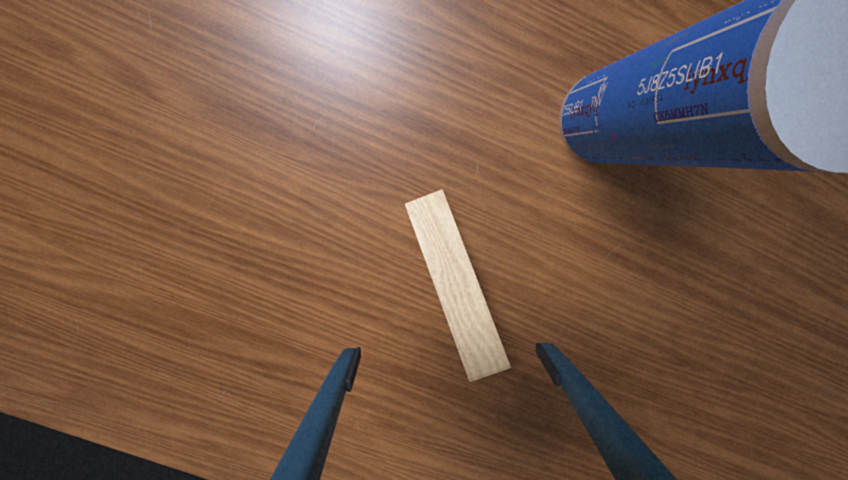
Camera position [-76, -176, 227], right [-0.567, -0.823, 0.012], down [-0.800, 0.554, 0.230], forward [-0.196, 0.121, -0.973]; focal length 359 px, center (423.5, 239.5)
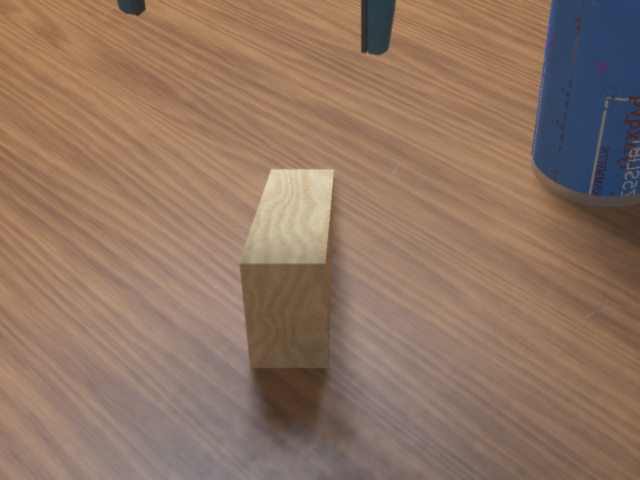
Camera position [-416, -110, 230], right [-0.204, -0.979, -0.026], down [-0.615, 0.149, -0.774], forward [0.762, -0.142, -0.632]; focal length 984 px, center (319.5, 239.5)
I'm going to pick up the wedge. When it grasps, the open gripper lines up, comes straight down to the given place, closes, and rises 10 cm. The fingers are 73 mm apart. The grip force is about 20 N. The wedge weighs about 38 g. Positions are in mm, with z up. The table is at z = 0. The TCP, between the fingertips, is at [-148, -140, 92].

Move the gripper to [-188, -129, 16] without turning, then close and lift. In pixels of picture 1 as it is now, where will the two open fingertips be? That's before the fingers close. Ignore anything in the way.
[403, 344] and [516, 341]

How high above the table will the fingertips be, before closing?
16 mm

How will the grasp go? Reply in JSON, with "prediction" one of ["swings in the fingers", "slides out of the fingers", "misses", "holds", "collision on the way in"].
{"prediction": "holds"}
